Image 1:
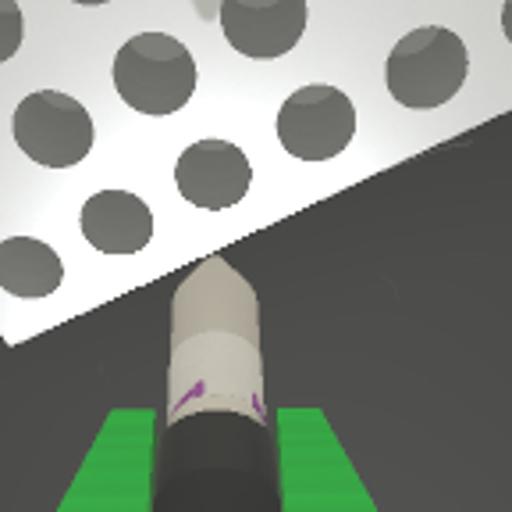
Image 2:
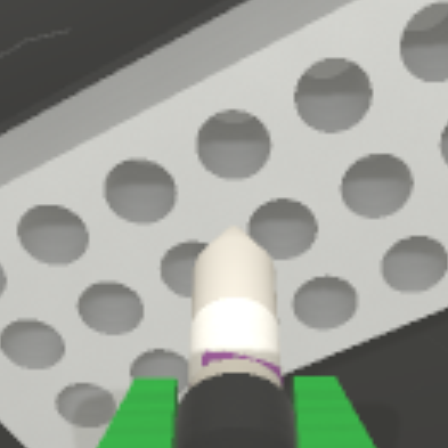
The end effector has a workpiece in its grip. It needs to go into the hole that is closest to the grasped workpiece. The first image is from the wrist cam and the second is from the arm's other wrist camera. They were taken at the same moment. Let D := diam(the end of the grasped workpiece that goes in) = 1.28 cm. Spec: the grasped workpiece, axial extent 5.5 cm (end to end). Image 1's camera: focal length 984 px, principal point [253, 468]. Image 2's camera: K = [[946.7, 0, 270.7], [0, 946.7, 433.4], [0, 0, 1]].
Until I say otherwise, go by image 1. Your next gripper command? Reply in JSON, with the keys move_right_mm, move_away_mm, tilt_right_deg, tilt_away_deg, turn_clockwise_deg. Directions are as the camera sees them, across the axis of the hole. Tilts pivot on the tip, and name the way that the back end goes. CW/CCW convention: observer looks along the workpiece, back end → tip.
{"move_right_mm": -0.1, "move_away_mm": 0.4, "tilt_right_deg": 0, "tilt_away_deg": 0, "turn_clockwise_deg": 0}
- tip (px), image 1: [214, 264]
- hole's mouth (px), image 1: [213, 175]
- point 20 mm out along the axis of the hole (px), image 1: [213, 233]
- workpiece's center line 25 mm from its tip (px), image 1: [215, 361]
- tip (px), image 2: [233, 234]
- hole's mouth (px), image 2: [233, 145]
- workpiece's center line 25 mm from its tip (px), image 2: [234, 326]
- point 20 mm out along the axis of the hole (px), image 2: [234, 200]
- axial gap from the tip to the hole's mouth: 30.3 mm
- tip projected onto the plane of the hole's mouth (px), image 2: [233, 147]
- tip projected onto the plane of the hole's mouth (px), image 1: [213, 173]
